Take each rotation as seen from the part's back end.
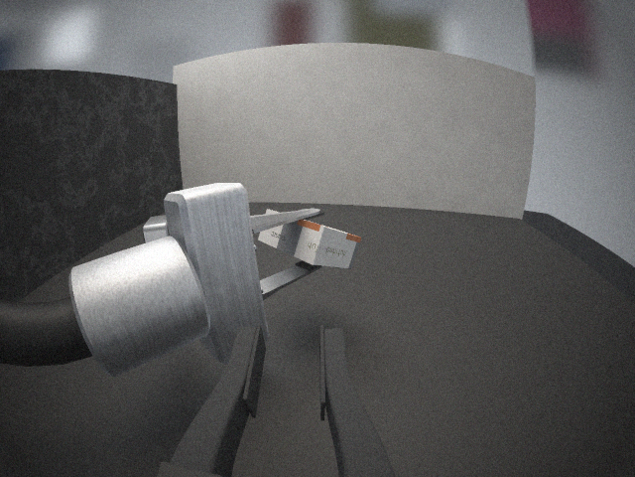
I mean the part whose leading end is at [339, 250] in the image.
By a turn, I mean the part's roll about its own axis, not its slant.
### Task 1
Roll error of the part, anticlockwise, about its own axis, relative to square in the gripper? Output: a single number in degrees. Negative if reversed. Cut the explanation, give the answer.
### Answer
+24.4
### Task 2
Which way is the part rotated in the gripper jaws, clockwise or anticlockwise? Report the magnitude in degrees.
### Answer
24.4° anticlockwise
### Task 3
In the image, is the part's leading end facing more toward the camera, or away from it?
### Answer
toward
